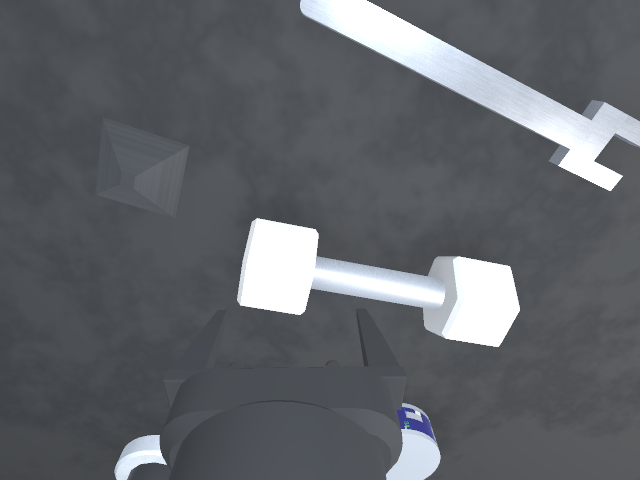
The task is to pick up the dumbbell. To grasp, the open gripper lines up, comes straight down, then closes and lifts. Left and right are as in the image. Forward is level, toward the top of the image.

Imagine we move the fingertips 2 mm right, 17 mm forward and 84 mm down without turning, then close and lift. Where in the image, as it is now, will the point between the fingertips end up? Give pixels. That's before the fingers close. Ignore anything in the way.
[299, 213]

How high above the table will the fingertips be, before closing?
33 mm

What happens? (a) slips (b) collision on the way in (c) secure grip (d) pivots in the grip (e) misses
e

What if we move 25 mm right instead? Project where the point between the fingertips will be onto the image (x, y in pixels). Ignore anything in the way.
[343, 311]

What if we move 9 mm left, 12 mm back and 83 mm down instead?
[284, 252]

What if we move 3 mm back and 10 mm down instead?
[293, 306]

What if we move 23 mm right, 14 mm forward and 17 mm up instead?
[343, 310]
